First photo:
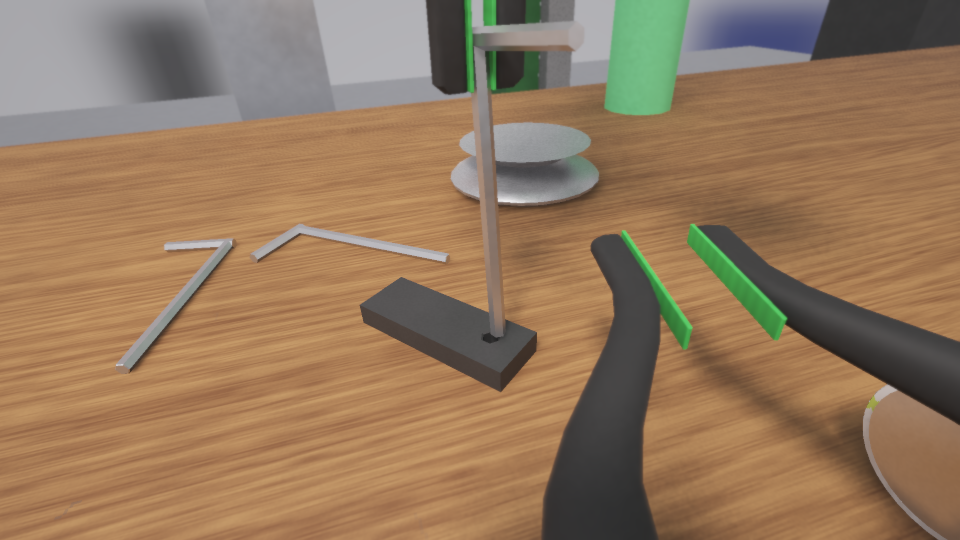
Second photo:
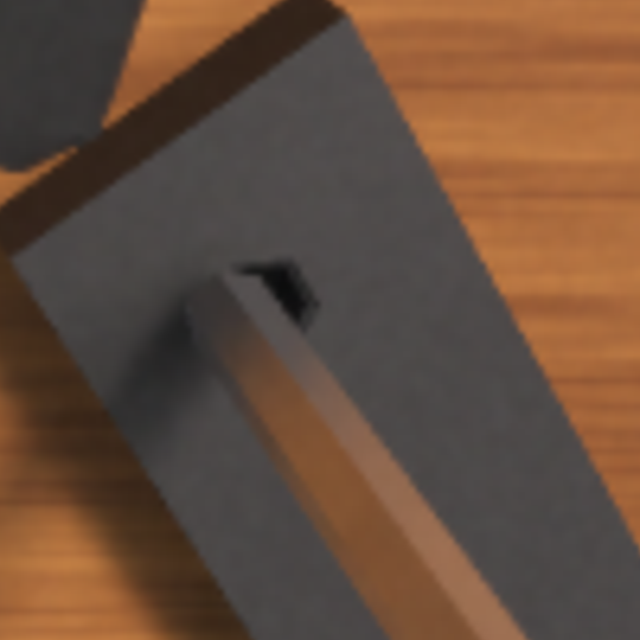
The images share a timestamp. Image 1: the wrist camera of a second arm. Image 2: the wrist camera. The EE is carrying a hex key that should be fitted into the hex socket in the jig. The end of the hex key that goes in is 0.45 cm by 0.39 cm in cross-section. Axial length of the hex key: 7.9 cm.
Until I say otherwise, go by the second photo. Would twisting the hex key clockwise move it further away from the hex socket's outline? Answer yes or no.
Yes
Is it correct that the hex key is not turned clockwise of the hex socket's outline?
No
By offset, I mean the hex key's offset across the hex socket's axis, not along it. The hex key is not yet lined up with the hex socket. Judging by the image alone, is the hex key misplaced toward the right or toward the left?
Toward the left
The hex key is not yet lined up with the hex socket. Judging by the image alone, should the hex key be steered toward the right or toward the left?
Toward the right
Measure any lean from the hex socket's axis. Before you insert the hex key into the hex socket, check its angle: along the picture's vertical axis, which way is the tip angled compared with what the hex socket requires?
Up
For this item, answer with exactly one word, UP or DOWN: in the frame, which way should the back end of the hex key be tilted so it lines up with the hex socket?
UP
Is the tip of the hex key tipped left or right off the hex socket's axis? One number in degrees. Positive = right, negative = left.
-1
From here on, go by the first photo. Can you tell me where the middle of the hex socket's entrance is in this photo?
[490, 336]
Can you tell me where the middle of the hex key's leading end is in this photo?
[498, 333]
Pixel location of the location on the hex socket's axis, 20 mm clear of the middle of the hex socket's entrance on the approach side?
[488, 279]
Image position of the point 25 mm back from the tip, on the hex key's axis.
[492, 257]
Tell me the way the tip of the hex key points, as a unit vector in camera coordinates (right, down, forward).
[0.08, 0.87, 0.49]
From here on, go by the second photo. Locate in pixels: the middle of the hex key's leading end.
[225, 308]
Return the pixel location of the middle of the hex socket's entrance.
[260, 314]
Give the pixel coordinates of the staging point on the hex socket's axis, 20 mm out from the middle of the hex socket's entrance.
[373, 448]
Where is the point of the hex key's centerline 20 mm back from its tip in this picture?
[337, 469]
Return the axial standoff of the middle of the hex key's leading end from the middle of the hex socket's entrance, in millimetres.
0.9 mm
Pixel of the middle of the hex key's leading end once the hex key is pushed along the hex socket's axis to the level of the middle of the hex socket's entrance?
[220, 303]
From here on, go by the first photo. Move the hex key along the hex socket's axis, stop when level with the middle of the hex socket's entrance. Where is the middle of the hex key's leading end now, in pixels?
[498, 335]
